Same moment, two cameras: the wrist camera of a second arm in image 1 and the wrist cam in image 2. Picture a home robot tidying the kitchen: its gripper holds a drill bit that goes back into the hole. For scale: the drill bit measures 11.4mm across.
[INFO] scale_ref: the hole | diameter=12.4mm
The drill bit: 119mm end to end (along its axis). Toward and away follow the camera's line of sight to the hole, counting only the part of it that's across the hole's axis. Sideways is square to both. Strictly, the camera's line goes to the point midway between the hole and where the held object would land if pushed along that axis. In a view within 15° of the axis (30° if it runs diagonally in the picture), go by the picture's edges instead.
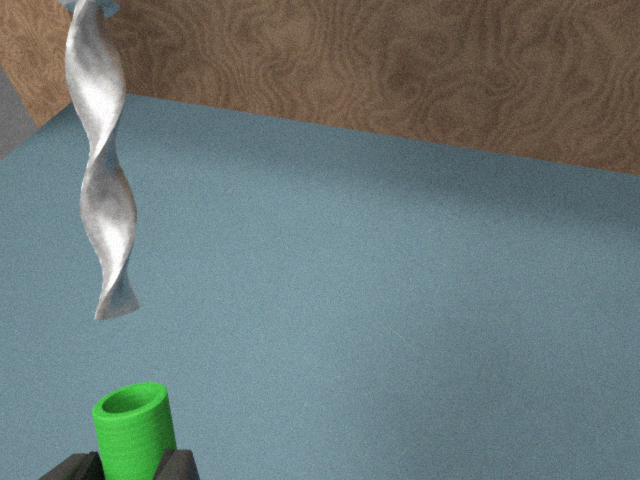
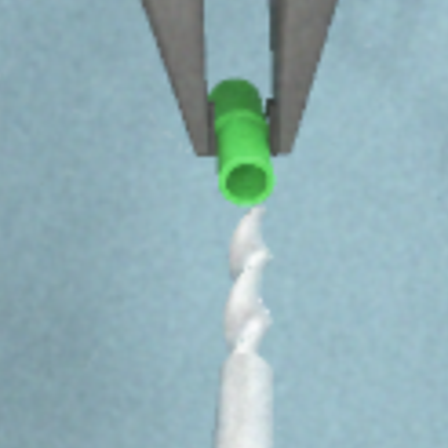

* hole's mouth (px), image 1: (130, 398)
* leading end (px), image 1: (118, 312)
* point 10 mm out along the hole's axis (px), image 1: (123, 359)
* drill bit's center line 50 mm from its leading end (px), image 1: (97, 88)
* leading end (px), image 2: (252, 221)
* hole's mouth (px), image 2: (246, 182)
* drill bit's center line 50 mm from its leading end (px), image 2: (247, 328)
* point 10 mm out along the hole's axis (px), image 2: (249, 197)
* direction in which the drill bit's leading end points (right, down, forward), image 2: [0.09, -0.67, 0.73]
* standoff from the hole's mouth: 20.9 mm
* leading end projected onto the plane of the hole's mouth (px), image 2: (246, 186)
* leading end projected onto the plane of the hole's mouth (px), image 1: (133, 395)
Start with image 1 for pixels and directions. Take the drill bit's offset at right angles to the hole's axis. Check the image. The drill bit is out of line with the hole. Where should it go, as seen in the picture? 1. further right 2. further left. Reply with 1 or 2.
2
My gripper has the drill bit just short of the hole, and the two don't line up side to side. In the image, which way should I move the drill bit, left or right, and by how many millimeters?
Left, 0.8 mm
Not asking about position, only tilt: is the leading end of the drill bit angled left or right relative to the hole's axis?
left
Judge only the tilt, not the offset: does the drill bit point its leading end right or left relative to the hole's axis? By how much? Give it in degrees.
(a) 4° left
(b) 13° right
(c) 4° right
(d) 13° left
a
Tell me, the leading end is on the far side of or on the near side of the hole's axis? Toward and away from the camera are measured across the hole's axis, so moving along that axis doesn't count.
far side
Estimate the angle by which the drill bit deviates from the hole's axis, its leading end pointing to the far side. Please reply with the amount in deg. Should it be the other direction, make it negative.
3
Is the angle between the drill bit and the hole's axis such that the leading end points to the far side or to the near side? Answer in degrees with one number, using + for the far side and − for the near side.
3
